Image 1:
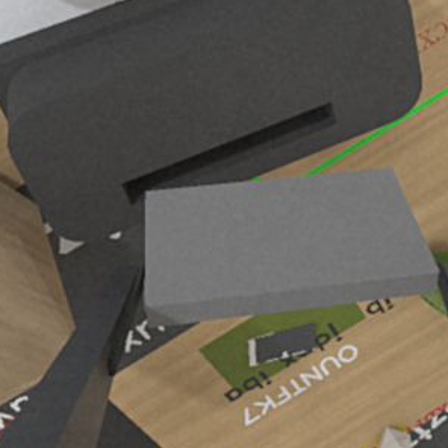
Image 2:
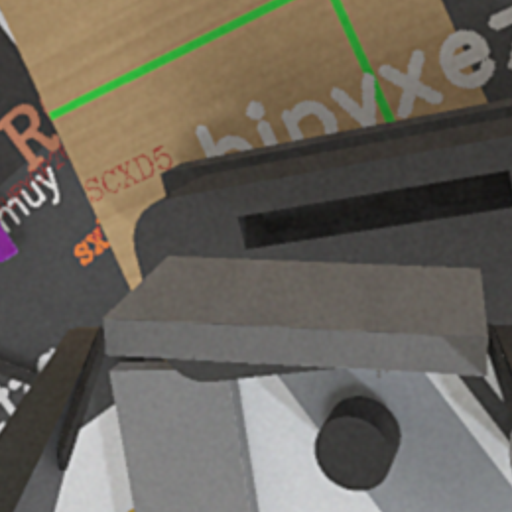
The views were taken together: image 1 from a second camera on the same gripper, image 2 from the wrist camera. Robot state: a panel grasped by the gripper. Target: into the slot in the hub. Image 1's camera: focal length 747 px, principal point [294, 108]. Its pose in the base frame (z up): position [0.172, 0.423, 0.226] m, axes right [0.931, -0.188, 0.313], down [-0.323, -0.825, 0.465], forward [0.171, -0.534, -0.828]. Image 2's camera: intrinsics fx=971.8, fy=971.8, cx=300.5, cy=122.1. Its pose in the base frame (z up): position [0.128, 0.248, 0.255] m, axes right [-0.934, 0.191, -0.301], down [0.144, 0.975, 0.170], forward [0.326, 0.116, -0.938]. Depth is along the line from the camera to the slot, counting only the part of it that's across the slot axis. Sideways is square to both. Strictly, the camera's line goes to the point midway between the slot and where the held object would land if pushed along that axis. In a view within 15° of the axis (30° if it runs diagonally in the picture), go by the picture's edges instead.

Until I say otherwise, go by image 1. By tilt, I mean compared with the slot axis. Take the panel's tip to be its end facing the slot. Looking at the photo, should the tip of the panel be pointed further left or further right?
It should be pointed further left.
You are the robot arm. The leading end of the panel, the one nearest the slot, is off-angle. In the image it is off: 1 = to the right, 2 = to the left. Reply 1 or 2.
1
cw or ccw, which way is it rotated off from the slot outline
cw
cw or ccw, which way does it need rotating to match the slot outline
ccw
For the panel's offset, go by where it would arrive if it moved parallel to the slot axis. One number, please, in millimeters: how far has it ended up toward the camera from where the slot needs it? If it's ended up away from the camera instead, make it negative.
+5 mm
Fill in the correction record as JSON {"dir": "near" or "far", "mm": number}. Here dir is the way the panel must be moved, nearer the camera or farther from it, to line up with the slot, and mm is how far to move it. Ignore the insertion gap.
{"dir": "far", "mm": 5}
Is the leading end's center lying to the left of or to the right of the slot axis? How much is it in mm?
right, 5 mm
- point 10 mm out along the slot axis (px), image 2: [360, 223]
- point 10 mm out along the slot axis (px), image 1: [241, 171]
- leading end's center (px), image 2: [320, 277]
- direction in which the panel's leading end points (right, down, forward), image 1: [-0.16, -0.52, 0.84]
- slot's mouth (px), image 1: [232, 153]
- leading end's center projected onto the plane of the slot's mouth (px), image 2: [356, 237]
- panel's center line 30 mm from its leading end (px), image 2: [298, 327]
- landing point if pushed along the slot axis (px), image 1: [242, 132]
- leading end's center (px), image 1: [271, 188]
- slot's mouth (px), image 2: [370, 212]
